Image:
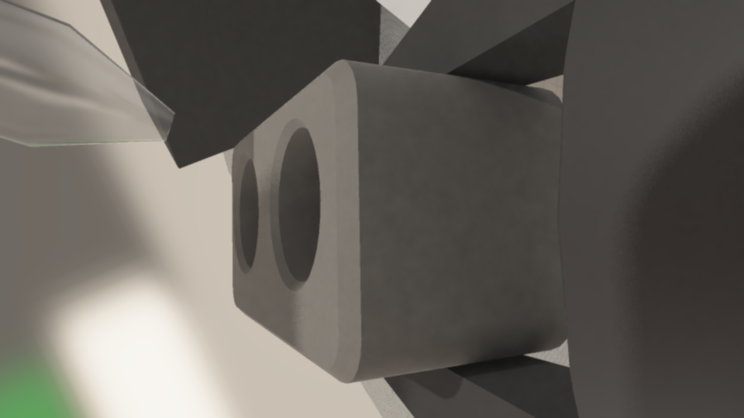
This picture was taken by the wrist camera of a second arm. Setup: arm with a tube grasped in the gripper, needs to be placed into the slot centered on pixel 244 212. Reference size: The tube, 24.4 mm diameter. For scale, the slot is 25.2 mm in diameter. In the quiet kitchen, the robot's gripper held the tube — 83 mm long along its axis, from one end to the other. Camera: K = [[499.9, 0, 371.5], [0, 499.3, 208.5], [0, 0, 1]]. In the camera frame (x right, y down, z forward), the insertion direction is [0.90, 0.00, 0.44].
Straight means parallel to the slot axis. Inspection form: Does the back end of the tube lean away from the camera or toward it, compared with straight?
The back end leans 4.5° away from the camera.
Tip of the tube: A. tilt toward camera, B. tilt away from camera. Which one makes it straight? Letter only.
B
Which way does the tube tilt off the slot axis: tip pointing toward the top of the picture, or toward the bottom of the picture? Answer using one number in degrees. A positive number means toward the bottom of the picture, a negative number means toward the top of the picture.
16.8
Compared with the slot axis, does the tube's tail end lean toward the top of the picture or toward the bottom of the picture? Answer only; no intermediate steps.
Up
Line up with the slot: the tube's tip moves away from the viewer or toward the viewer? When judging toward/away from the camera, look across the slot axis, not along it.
Away
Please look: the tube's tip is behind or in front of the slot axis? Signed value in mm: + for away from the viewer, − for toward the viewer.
-3.5
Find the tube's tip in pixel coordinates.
(170, 127)
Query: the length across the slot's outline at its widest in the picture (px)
110
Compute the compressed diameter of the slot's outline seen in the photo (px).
23
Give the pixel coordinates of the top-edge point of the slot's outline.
(245, 157)
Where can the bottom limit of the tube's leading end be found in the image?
(165, 141)
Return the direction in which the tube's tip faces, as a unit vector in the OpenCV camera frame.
[0.88, 0.30, 0.37]
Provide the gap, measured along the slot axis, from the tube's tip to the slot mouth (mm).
16.2
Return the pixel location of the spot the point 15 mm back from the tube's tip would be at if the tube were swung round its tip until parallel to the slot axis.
(86, 121)
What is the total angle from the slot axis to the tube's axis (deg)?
17.4
